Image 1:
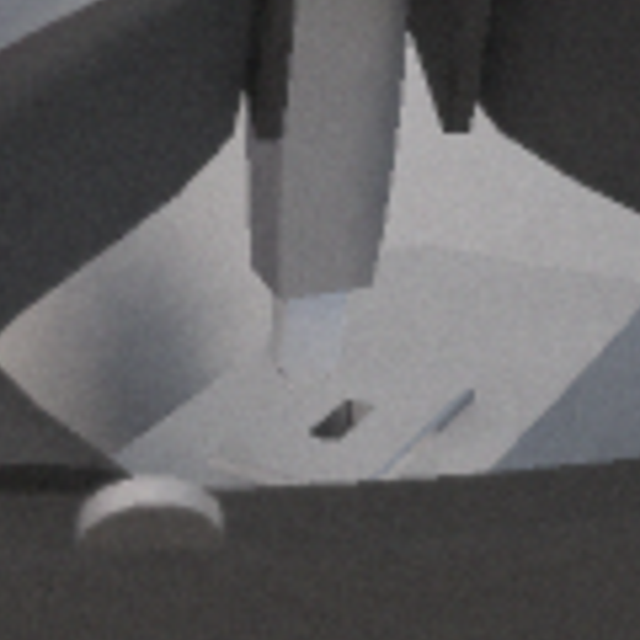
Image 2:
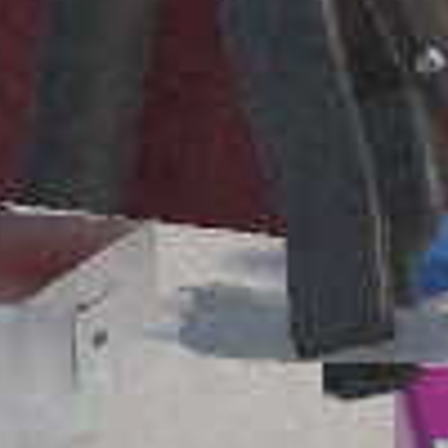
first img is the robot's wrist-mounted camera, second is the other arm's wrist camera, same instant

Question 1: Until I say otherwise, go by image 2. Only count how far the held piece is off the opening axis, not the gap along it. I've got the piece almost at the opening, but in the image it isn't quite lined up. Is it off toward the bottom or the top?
top
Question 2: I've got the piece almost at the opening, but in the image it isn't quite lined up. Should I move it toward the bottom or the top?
bottom
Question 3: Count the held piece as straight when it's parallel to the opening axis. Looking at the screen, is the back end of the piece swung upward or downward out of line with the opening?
upward
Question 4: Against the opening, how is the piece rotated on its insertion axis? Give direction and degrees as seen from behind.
Clockwise 31°
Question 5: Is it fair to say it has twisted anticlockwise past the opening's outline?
No
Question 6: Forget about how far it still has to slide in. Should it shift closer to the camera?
Yes
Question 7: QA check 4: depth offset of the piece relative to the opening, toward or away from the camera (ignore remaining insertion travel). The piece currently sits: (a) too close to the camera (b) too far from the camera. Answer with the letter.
b
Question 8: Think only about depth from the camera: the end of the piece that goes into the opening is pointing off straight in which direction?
Away from the camera
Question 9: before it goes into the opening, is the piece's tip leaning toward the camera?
no
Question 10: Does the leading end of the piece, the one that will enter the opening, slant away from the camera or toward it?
away
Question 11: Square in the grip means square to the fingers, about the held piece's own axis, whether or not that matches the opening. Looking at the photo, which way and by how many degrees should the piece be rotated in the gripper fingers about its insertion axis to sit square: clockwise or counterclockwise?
clockwise, 15°
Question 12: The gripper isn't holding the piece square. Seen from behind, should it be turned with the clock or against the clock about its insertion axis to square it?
It should be turned with the clock.
